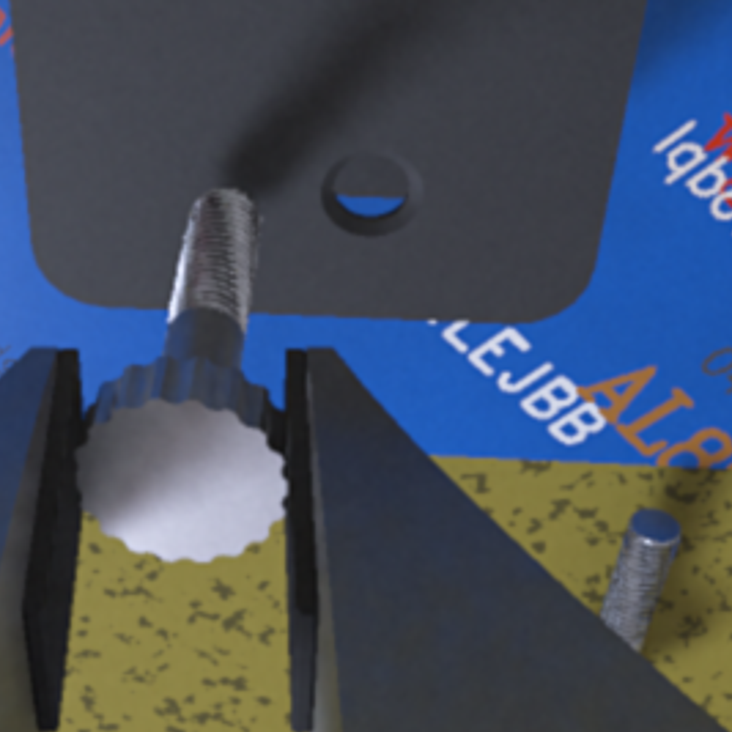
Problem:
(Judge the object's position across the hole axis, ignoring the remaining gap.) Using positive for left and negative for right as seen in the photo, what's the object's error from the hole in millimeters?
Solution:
+16 mm

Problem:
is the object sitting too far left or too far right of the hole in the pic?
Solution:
too far left

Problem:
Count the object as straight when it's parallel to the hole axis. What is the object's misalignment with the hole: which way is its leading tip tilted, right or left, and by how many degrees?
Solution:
Right, 2 degrees

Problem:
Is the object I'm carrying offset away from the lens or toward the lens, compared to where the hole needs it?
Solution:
It's offset away from the lens.

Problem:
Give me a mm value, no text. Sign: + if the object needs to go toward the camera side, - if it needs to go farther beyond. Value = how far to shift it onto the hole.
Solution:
1
